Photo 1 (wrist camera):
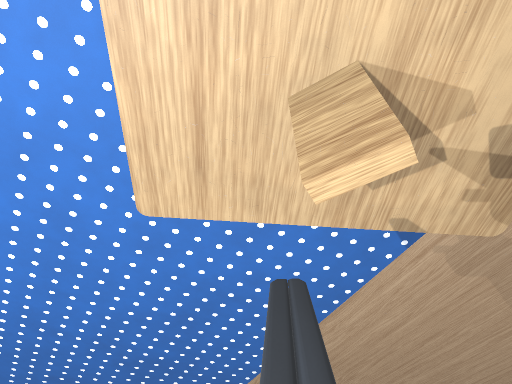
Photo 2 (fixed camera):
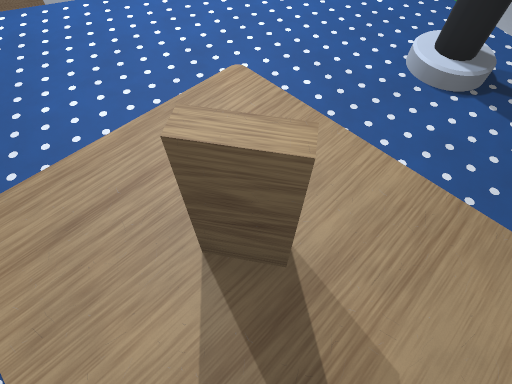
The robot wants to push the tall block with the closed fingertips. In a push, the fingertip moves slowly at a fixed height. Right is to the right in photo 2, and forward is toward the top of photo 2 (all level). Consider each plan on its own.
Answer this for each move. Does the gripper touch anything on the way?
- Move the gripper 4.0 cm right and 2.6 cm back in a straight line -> No.
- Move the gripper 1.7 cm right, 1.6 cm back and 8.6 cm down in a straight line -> Yes.
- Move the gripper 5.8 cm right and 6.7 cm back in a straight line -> No.
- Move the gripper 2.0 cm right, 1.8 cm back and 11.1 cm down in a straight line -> Yes.
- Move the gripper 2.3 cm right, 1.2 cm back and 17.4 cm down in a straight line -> Yes.
